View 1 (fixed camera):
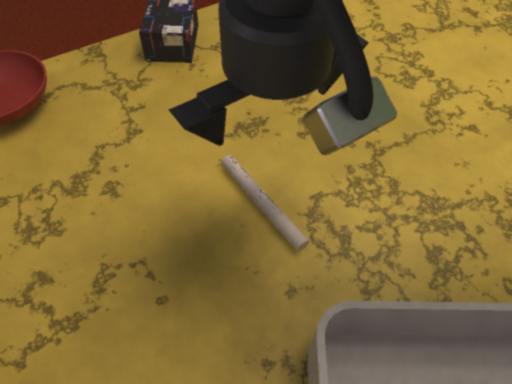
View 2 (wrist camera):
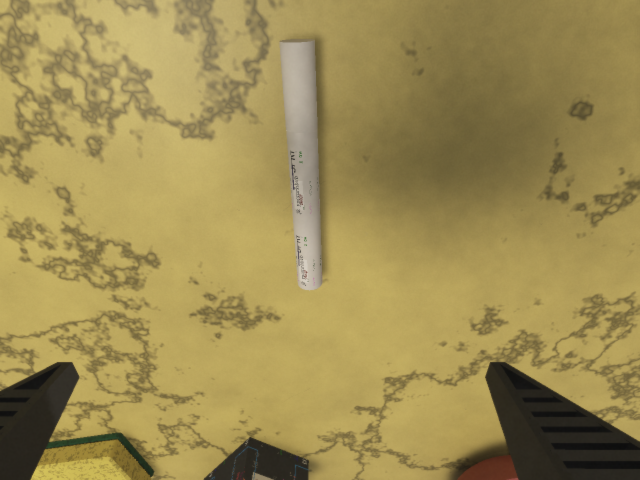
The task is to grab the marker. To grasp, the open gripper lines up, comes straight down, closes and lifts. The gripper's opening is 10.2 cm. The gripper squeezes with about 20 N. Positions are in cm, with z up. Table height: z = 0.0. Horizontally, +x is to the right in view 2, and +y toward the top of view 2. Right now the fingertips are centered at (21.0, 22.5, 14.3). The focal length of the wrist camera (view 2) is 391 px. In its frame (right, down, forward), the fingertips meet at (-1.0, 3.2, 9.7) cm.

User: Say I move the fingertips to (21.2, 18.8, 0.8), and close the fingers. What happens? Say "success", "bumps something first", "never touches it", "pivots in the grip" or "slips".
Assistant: success

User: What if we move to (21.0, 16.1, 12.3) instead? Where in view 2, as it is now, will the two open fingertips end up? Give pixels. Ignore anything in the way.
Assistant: (161, 438) and (431, 438)

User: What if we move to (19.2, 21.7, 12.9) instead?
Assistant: (48, 349) and (402, 349)

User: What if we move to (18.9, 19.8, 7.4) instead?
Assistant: (133, 282) and (368, 282)

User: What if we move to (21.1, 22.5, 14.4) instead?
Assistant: (78, 373) and (494, 373)

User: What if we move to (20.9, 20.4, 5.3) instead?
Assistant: (189, 244) and (407, 244)

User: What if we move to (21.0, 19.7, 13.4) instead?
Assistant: (121, 408) and (456, 408)
